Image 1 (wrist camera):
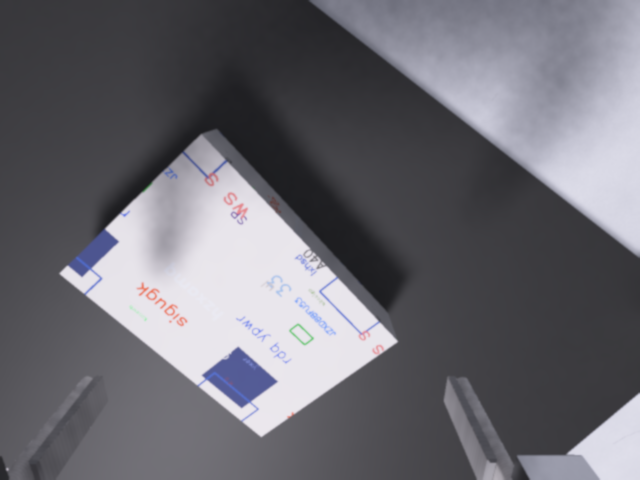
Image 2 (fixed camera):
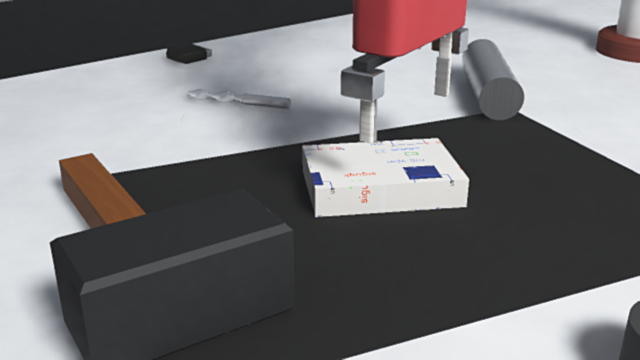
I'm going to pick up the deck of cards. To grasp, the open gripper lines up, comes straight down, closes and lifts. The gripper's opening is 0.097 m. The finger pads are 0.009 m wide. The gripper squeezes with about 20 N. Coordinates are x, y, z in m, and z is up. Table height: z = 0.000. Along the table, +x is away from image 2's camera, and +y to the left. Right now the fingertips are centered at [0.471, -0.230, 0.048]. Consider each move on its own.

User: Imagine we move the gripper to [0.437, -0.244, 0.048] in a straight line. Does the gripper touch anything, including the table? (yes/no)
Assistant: no

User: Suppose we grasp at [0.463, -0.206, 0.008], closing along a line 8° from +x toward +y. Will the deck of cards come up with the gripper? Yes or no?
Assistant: Yes

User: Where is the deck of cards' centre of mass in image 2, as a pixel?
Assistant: [380, 174]

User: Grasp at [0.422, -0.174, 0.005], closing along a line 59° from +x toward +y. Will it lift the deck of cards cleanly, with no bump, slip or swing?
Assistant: No

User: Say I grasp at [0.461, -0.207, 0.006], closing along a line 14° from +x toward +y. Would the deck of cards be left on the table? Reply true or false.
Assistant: false

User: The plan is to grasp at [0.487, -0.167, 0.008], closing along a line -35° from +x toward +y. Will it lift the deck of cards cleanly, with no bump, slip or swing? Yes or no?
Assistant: No

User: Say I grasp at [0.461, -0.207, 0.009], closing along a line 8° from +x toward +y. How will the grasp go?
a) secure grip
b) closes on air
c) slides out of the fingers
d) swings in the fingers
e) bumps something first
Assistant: a

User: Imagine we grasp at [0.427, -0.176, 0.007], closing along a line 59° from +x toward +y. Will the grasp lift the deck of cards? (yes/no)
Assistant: no

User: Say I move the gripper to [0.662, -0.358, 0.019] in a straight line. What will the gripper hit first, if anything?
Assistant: The solid steel rod

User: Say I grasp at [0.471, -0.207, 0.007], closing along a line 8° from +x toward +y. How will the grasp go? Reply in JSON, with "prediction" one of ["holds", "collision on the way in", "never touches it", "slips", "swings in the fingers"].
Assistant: {"prediction": "holds"}

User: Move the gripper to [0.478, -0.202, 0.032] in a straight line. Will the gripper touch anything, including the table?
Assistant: No

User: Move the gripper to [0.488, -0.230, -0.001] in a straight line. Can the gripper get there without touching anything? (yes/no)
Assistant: no

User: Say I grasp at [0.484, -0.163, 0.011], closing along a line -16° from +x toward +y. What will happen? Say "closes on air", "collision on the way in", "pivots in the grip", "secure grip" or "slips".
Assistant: slips

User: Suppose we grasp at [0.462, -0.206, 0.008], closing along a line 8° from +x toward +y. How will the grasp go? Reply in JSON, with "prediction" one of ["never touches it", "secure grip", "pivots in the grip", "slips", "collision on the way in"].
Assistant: {"prediction": "secure grip"}
